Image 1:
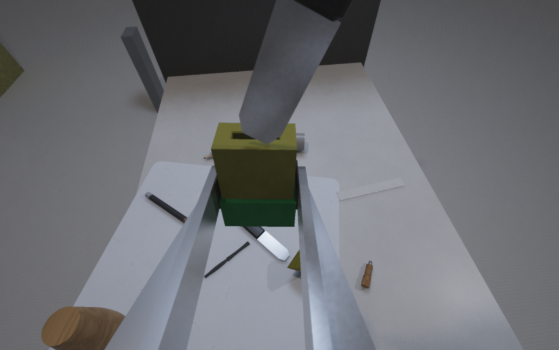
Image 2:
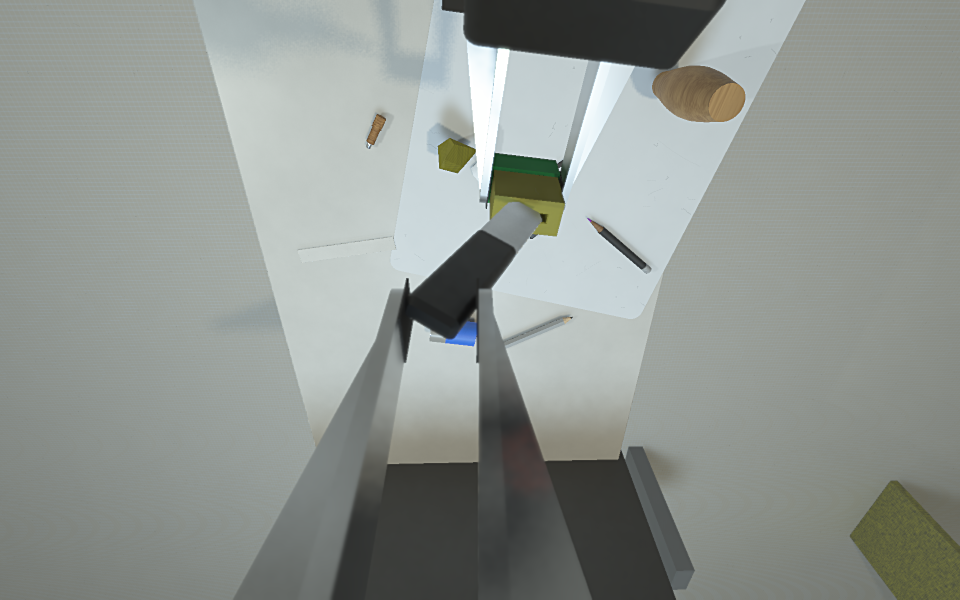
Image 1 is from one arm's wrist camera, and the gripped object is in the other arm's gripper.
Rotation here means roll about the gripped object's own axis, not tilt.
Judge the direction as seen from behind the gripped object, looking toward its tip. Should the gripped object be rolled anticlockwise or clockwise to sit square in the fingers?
Anticlockwise
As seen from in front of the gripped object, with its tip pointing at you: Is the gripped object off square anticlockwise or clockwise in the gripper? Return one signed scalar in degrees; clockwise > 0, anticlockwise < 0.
-22
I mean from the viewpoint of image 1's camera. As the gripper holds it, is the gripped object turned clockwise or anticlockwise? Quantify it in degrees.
Clockwise, 22°
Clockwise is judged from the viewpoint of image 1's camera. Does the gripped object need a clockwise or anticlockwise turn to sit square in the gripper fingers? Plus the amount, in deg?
Anticlockwise, 22°
